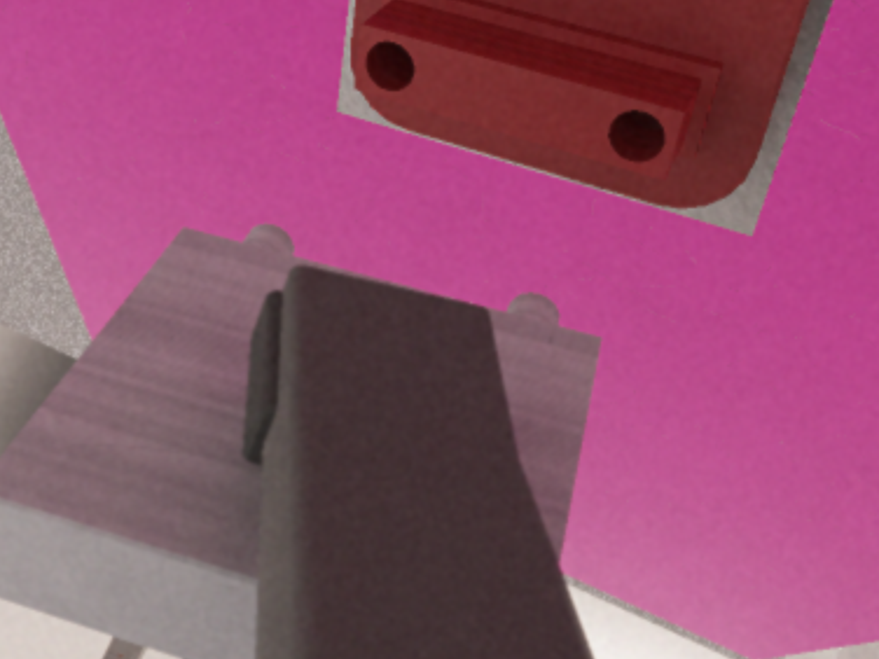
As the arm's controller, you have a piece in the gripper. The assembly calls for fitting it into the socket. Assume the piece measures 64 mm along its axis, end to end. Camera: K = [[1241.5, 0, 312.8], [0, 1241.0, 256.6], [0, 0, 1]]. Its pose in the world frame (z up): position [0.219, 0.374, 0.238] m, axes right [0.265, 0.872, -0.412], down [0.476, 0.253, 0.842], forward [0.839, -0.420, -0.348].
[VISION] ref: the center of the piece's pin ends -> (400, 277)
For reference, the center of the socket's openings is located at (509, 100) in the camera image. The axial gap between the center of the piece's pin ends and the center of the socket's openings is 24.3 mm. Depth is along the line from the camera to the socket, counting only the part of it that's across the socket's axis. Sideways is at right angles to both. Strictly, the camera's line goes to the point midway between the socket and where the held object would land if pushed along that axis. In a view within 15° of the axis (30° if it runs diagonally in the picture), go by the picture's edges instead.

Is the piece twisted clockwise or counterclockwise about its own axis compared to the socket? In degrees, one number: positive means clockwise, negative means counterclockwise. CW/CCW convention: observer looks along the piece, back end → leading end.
1
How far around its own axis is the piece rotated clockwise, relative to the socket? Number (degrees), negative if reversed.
1
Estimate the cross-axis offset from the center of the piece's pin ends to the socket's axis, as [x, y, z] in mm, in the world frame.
[-14.2, 5.9, -9.5]
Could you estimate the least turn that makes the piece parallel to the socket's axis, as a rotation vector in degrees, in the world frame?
[7, 0, 5]
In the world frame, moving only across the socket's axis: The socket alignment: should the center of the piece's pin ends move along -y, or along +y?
+y
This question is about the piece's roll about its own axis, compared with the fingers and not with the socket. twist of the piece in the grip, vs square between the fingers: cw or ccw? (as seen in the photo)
ccw
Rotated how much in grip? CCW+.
+12°
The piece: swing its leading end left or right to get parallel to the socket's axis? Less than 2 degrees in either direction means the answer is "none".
right
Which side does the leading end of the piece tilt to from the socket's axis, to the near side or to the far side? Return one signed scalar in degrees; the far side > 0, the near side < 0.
5
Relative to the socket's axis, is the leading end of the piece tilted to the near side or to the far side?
far side
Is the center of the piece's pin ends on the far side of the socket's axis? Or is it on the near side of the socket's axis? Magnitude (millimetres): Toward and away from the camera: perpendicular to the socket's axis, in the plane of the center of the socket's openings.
far side, 17.7 mm
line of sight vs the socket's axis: 28 degrees
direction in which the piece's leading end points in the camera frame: [0.29, -0.49, 0.82]
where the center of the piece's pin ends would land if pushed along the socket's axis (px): (461, 198)
